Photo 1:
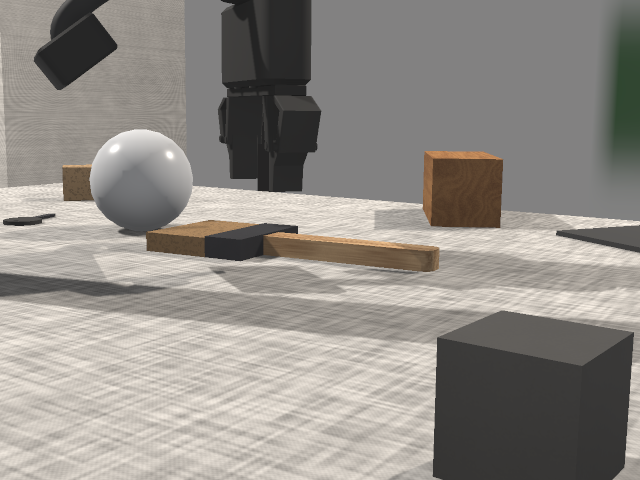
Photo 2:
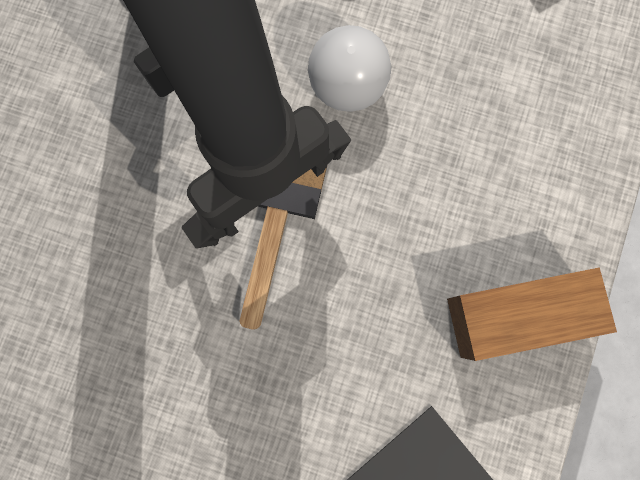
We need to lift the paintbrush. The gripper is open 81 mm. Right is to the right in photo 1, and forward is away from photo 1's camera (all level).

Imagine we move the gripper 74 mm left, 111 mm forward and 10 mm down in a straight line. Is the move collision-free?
No.
